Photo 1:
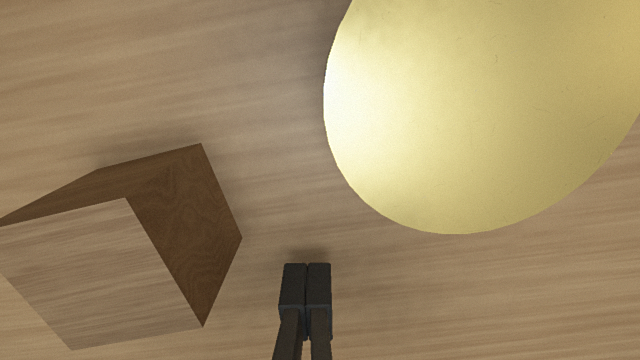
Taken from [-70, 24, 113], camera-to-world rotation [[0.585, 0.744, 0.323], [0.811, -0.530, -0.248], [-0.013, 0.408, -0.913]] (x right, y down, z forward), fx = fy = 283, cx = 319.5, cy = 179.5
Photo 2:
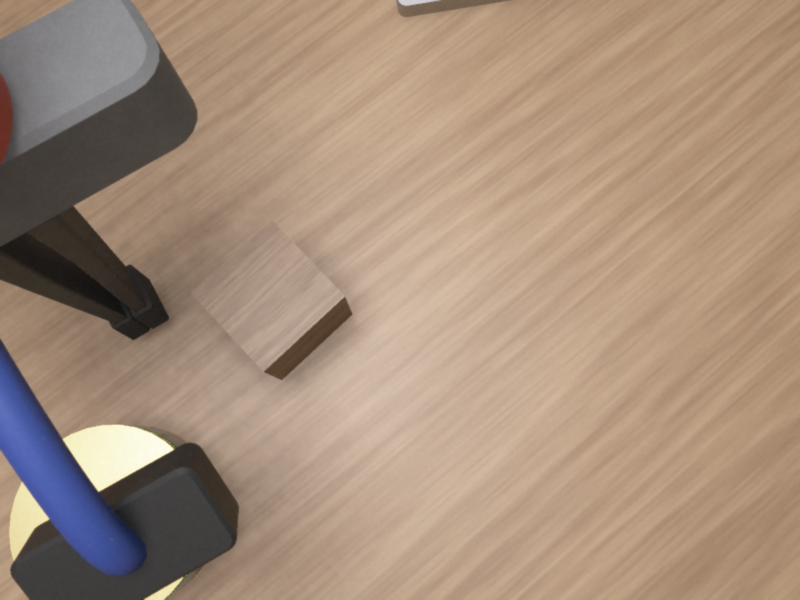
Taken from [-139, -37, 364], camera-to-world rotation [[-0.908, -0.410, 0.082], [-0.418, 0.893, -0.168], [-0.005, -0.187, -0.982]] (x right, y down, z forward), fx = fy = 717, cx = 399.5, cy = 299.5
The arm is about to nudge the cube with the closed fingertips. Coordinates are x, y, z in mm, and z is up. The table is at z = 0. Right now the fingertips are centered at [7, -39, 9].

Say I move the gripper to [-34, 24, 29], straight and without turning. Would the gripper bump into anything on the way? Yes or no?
Yes

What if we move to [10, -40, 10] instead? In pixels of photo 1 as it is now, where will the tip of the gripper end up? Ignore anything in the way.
[310, 286]
